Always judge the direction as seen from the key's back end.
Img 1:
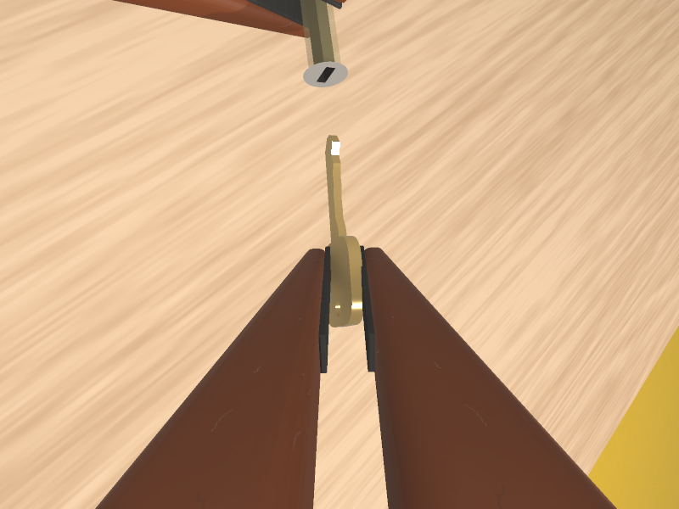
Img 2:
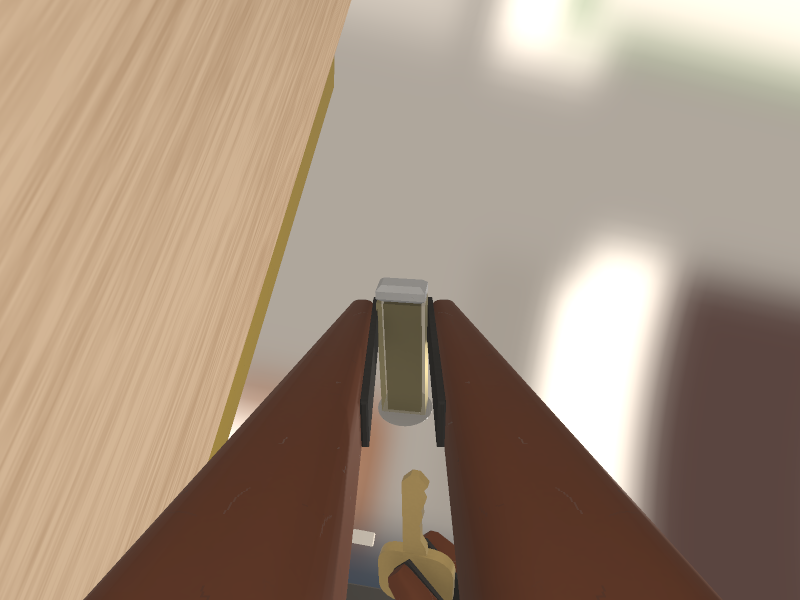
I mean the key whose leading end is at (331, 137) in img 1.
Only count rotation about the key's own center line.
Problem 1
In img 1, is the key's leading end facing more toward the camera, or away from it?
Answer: away

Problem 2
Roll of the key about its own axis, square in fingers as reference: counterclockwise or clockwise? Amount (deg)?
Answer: clockwise, 19°

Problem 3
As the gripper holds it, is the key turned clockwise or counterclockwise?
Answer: clockwise
